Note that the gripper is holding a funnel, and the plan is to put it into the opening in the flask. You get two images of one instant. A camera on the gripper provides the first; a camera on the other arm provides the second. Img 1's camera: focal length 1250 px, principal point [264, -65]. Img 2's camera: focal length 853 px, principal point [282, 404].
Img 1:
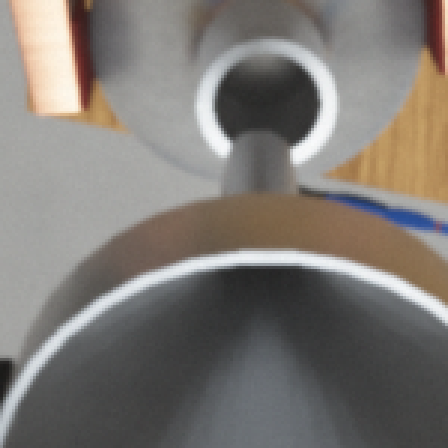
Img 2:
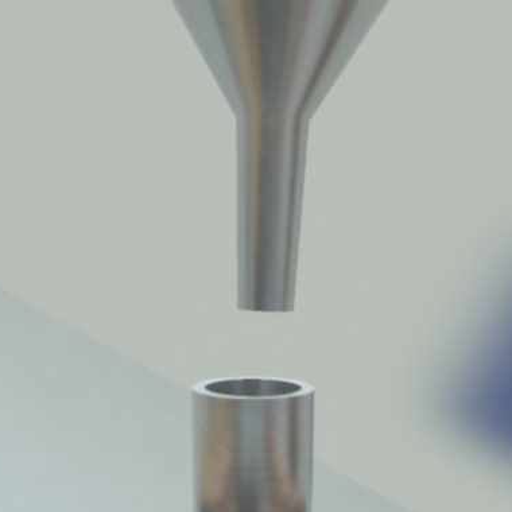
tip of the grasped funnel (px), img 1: [259, 162]
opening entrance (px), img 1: [267, 105]
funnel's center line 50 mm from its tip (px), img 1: [263, 393]
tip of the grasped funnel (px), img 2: [265, 309]
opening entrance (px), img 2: [253, 387]
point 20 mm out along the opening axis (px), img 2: [253, 256]
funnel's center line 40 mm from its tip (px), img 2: [275, 38]
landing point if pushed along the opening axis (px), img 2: [264, 383]
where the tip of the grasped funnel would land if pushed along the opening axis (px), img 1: [256, 128]
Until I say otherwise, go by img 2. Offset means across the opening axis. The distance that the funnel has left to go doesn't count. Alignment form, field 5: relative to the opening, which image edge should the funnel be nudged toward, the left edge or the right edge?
Left edge
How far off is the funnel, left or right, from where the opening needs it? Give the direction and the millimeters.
1.8 mm right
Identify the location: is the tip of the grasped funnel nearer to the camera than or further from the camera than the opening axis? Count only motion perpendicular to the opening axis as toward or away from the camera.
further
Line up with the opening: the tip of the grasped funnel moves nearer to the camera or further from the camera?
nearer
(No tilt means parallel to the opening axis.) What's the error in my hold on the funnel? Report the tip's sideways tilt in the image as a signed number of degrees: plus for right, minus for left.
-2°
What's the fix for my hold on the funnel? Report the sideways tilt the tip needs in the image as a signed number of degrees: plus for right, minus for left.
2°
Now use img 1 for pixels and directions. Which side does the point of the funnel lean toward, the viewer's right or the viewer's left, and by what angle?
The viewer's right, 2°
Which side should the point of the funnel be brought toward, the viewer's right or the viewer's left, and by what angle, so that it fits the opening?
The viewer's left, 2°
